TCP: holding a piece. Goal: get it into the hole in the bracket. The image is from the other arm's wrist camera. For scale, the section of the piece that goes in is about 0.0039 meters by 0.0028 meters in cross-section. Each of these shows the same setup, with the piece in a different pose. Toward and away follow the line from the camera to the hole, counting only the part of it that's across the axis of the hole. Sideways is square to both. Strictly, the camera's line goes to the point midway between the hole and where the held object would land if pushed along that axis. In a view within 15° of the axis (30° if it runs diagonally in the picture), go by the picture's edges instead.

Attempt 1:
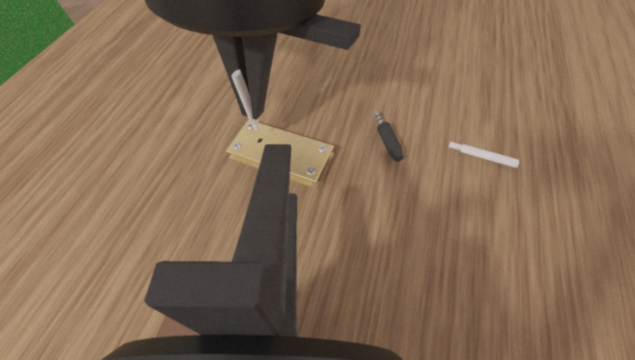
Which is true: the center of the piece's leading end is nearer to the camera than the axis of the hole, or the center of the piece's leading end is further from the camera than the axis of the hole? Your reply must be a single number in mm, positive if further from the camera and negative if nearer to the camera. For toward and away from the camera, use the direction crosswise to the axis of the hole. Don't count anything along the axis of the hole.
-1

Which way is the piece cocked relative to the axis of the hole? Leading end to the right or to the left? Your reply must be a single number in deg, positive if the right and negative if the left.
2

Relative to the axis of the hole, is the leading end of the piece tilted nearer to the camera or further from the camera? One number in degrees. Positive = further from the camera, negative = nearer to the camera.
-2
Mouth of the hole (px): (259, 140)
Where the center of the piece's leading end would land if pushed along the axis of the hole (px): (261, 140)

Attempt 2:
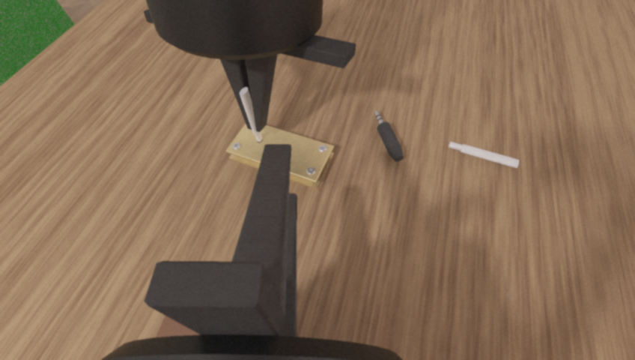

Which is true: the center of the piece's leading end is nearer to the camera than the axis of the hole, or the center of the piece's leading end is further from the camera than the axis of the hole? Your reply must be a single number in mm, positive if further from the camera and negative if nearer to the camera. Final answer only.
0

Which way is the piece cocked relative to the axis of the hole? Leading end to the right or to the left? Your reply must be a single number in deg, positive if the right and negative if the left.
0

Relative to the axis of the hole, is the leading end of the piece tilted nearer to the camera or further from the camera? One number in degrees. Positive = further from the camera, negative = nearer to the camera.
0
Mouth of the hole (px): (259, 140)
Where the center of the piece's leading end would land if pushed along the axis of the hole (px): (259, 140)

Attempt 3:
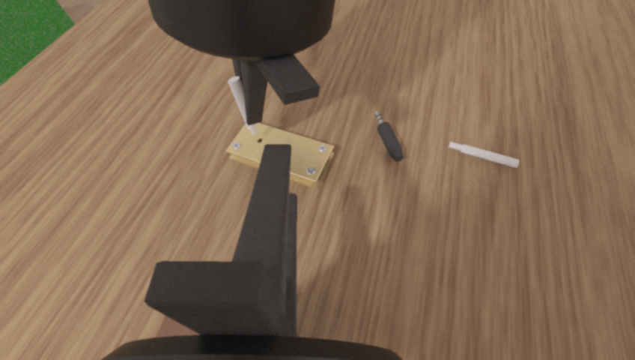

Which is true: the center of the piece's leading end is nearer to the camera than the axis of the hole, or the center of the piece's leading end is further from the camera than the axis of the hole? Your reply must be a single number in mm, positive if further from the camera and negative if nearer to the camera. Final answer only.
0

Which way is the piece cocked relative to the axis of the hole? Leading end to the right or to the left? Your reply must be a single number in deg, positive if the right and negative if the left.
2

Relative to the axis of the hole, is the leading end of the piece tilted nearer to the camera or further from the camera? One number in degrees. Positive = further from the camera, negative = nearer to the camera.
-2
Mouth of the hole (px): (259, 140)
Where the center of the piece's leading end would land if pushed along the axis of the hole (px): (257, 141)

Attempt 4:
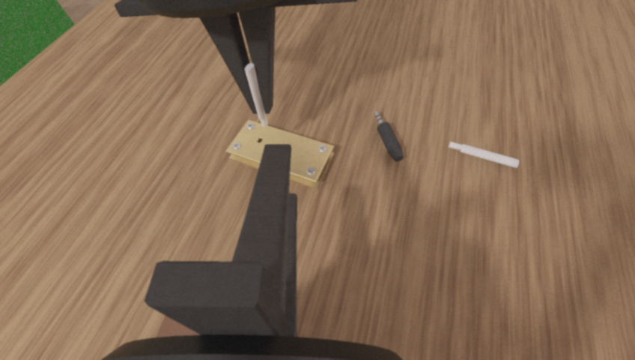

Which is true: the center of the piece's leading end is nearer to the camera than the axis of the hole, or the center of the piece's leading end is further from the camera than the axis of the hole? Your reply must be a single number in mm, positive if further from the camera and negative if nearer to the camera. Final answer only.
-5

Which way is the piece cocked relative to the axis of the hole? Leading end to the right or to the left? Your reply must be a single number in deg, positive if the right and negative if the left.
-1

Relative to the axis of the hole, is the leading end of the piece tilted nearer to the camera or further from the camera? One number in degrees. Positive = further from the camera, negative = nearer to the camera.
-1
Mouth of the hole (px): (259, 140)
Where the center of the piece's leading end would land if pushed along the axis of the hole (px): (270, 142)

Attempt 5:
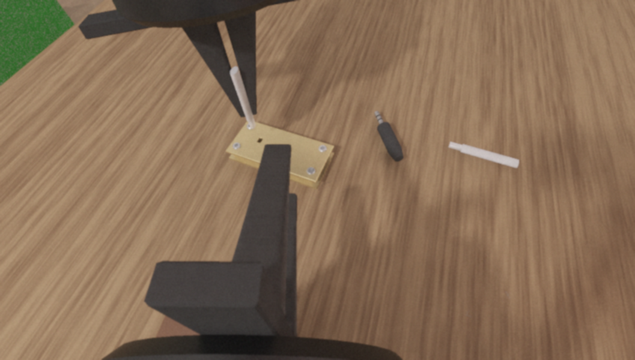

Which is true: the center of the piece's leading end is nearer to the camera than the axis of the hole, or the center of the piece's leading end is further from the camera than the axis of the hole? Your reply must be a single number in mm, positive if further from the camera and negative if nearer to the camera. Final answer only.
-2

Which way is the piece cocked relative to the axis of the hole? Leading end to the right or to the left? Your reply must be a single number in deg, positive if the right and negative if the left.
0

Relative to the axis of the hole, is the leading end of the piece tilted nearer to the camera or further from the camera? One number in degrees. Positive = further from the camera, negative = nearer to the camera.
0
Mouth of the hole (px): (259, 140)
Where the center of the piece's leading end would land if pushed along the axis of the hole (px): (258, 142)

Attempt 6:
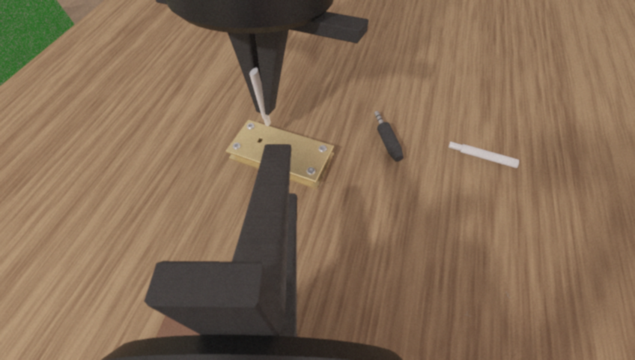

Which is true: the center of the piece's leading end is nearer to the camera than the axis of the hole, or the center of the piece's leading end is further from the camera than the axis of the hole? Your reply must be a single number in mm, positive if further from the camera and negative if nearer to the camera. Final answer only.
6

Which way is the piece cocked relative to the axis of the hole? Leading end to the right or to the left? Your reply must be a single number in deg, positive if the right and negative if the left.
0

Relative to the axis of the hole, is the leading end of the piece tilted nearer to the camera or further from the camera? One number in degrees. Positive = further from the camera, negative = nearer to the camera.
0
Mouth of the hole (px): (259, 140)
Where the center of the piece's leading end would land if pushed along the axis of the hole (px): (269, 130)

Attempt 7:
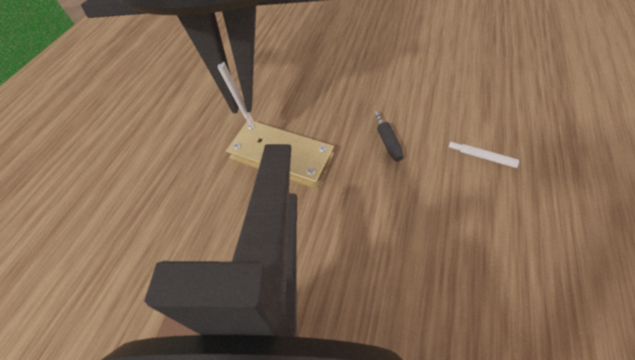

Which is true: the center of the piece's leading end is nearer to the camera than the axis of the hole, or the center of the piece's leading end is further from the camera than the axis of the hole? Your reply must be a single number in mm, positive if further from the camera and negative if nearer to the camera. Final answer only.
-1

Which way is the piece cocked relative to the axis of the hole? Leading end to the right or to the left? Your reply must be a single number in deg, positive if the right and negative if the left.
7

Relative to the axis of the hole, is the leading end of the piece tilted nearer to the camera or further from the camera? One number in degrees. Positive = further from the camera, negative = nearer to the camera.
-7
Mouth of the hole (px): (259, 140)
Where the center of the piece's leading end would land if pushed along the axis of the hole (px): (257, 141)

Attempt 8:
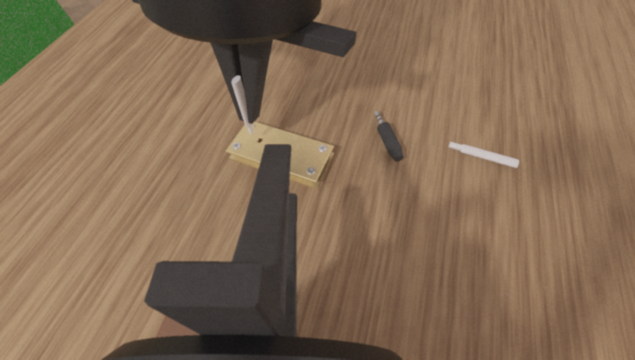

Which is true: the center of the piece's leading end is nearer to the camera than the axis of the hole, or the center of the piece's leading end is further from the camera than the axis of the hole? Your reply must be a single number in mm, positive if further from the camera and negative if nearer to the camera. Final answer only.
-1

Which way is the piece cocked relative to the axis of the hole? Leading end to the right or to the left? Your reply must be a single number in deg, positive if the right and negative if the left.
-2

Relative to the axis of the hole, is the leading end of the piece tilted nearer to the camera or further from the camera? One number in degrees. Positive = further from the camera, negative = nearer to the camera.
1
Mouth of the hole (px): (259, 140)
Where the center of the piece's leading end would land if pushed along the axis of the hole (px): (255, 142)
